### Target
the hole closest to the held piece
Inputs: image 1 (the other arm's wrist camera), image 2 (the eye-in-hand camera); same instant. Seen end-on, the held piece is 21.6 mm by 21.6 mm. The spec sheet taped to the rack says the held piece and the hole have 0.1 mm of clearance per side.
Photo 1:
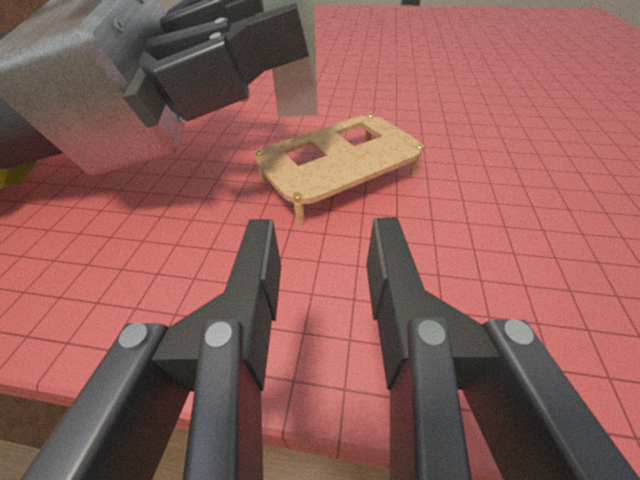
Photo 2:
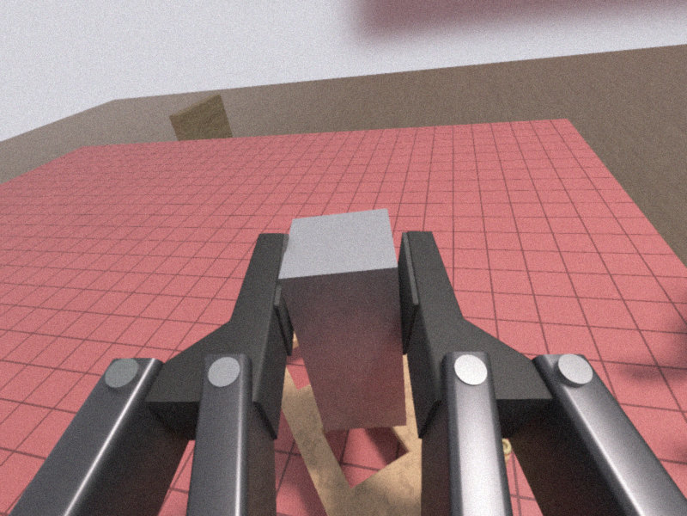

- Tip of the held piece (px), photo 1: (297, 107)
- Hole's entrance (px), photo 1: (304, 152)
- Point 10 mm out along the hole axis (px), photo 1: (303, 138)
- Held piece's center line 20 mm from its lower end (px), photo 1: (294, 69)
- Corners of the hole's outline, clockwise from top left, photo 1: (282, 149), (310, 140), (328, 154), (298, 165)
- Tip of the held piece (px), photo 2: (363, 391)
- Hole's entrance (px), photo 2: (363, 439)
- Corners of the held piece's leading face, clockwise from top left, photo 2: (328, 363), (397, 358), (406, 425), (324, 430)
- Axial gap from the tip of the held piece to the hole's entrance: 3.06 cm
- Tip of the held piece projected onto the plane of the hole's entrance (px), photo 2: (372, 446)
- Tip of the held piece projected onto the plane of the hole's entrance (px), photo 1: (301, 154)
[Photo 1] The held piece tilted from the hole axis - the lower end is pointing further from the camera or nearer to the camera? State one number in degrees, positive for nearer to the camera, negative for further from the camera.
0.3
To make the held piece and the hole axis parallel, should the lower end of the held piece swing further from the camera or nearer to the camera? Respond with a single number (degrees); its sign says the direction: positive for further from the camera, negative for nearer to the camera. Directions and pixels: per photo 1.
0.3
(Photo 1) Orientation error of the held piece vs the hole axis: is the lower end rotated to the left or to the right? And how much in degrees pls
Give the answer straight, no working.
0.2 deg right
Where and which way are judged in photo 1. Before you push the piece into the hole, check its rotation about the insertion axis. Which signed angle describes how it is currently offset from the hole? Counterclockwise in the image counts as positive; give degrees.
-28.3°
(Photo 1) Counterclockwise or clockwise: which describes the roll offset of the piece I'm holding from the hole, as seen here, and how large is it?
Clockwise, 28.3°.
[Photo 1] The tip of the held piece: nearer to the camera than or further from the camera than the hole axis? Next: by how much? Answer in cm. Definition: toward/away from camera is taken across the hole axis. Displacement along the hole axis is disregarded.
0.28 cm nearer
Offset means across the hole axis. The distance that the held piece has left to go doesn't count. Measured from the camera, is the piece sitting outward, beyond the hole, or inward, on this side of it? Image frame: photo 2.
Inward
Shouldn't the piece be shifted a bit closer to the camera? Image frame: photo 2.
No
